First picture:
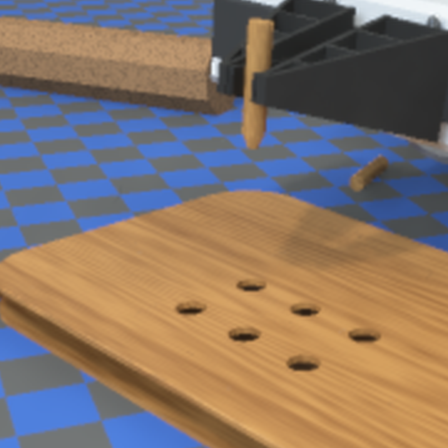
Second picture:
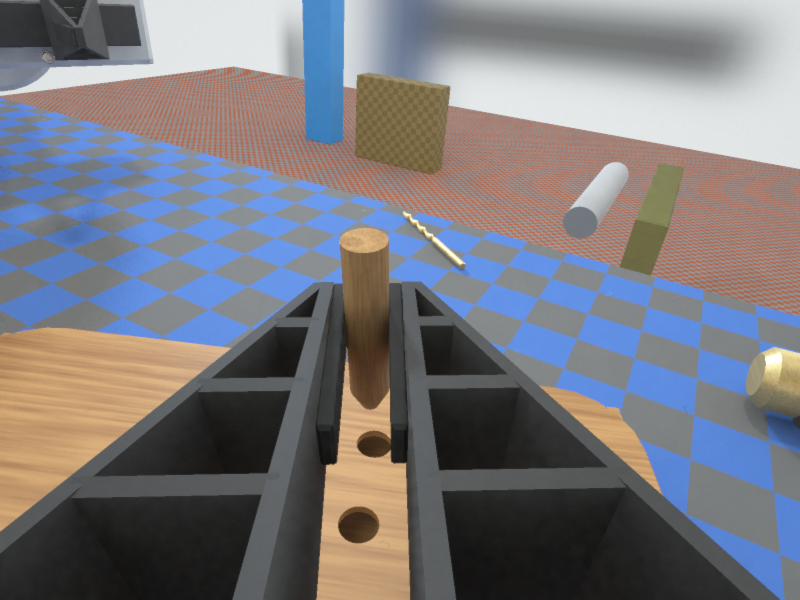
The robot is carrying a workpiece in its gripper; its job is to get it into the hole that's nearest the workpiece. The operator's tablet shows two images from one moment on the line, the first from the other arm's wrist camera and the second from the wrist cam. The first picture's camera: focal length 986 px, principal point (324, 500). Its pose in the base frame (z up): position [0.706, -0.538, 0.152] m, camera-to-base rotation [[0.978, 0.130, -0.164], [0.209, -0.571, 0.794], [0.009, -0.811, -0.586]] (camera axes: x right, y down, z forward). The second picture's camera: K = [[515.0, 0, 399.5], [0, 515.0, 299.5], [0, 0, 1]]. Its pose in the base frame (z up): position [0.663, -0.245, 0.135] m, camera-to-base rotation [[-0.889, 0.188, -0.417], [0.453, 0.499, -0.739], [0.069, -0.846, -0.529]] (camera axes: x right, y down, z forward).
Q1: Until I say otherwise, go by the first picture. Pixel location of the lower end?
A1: (252, 147)
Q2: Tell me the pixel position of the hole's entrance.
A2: (251, 285)
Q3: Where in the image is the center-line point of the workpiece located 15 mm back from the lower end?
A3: (256, 83)
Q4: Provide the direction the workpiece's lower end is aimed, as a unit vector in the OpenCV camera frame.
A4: [-0.11, 0.82, 0.56]
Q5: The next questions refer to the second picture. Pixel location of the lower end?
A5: (370, 403)
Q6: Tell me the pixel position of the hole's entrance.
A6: (358, 524)
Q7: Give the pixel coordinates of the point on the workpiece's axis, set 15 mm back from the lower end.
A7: (367, 327)
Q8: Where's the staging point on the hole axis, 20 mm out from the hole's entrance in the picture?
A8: (361, 453)
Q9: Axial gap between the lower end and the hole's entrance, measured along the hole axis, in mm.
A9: 35.0 mm
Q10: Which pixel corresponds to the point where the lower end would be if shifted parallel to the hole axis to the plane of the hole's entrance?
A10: (363, 540)
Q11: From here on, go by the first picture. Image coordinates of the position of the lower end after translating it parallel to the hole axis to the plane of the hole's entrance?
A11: (257, 280)
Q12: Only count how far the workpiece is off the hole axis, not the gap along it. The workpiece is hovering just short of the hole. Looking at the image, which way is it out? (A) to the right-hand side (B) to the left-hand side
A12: A
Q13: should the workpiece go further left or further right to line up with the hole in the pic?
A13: further left
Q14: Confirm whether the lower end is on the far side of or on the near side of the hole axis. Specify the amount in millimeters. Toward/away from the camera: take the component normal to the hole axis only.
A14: 3.2 mm to the far side
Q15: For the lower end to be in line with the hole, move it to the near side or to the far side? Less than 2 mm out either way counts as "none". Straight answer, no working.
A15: Near side
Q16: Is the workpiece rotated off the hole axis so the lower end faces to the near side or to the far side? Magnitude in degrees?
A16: 1° to the near side
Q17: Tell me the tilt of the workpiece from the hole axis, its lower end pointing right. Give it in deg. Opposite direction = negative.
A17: -6
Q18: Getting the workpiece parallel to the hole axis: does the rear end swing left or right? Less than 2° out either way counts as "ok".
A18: Left
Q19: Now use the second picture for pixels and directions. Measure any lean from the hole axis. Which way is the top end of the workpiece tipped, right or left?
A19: It's tipped left.
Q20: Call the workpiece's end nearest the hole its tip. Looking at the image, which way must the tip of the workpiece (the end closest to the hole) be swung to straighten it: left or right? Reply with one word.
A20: left
